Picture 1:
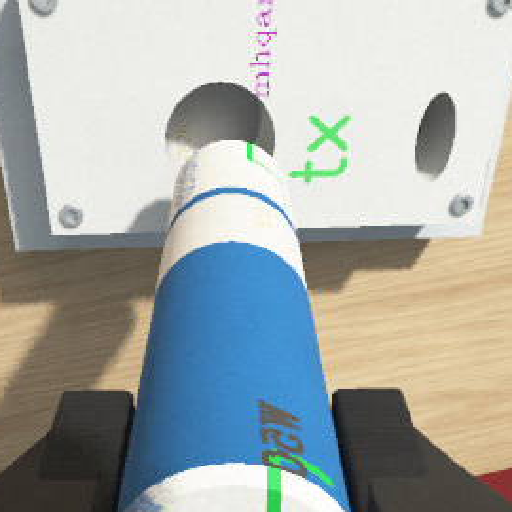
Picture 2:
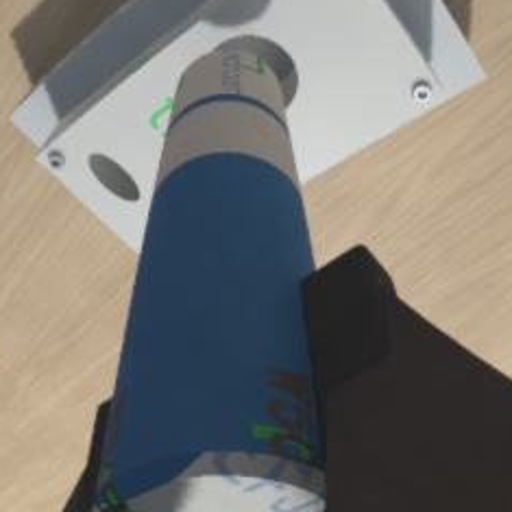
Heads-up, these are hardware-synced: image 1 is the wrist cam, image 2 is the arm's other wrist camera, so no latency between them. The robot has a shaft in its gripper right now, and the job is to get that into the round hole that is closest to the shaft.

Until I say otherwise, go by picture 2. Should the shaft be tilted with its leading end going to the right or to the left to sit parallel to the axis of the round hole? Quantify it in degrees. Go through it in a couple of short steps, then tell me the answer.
Leading end at (228, 97)
50 mm back along its center line: (227, 200)
If it were straight, that would be at (202, 216)
The difference has a component of 21.6 px to the right
At about 5.73 px/mm, that's 21.6 / 5.73 = 3.8 mm
Its back end leans asin(3.8 / 50) = 4° that way, so its leading end points to the left
Answer: 4° right
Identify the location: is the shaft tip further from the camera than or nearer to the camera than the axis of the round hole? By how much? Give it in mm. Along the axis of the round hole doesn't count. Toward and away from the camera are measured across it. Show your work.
Picture 2: leading end at (228, 97), round hole at (249, 80)
Picture 1: leading end at (231, 198), round hole at (220, 142)
Let g be the gap along the axis, d the offset away from picture 2's camera, and s the offset to the right in picture 2
s ≈ -4.6 mm
In picture 2 it looks 4.9 mm out along the axis: 0.4 g + 0.92 d + 0.03 s = 4.9
In picture 1 it looks 11.5 mm out along the axis: 0.28 g - 0.33 d - 0.9 s = 11.5
Solving: g = 21.6 mm, d = -3.9 mm
Answer: 3.9 mm nearer
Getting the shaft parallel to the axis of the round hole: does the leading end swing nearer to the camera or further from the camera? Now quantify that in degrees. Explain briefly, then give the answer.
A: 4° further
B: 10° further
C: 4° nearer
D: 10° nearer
If it were straight, the shaft would be seen about 25° from end-on
It's seen about 21° from end-on
Its back end leans 25 - 21 = 4° nearer to the camera, so its leading end points further from the camera
Answer: C
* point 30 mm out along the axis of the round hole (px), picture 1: (235, 182)
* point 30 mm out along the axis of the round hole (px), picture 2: (241, 129)
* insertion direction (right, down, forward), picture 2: [0.09, -0.67, 0.74]
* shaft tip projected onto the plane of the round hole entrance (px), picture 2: (235, 64)
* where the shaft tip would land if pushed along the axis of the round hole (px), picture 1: (220, 168)
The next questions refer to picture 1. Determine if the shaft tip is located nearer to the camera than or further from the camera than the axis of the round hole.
further
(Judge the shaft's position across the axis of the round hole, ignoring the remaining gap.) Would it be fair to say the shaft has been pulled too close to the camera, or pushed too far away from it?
pushed
